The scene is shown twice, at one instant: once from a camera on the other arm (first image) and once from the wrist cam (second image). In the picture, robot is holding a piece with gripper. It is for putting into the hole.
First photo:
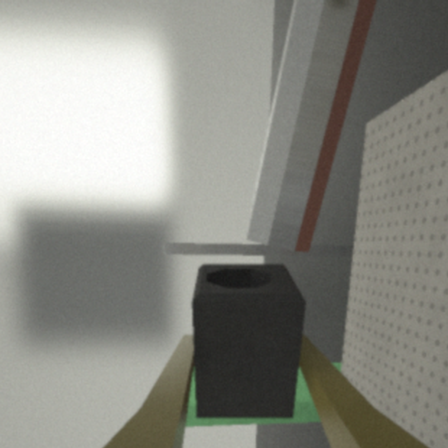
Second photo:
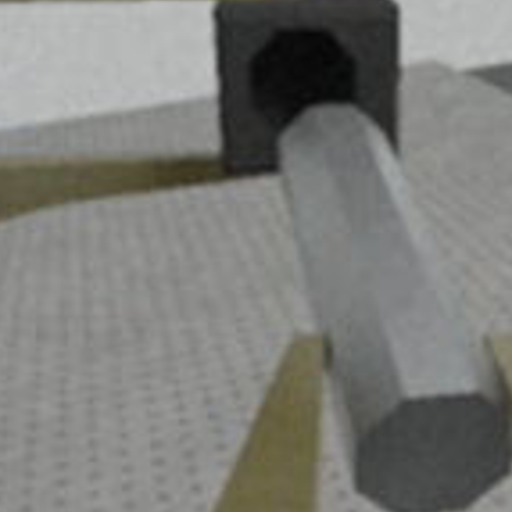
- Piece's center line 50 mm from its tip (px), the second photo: [376, 286]
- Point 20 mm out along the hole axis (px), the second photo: [304, 103]

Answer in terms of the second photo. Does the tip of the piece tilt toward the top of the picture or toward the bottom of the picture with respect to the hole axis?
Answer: Up

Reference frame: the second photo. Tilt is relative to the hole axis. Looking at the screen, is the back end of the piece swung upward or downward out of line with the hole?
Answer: downward
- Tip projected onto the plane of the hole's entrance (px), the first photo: [273, 273]
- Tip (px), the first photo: [275, 244]
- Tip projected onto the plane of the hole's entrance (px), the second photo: [329, 144]
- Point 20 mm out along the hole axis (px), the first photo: [240, 216]
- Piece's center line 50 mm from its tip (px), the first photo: [316, 73]
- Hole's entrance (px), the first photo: [239, 277]
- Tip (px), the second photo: [331, 155]

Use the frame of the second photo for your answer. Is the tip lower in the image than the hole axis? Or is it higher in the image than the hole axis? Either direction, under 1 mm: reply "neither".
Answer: Lower

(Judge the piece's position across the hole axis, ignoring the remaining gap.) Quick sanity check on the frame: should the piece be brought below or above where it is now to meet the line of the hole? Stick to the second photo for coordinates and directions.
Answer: Above
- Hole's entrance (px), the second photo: [303, 84]

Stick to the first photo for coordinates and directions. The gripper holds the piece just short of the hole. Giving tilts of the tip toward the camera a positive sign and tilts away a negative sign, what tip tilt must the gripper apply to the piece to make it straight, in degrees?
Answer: -8°

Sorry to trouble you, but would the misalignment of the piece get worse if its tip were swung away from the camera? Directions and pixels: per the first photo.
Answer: No

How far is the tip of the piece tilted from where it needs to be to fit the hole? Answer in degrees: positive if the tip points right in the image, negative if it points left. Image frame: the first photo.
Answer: -10°

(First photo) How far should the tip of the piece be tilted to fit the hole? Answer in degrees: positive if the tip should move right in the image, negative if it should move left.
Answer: +10°
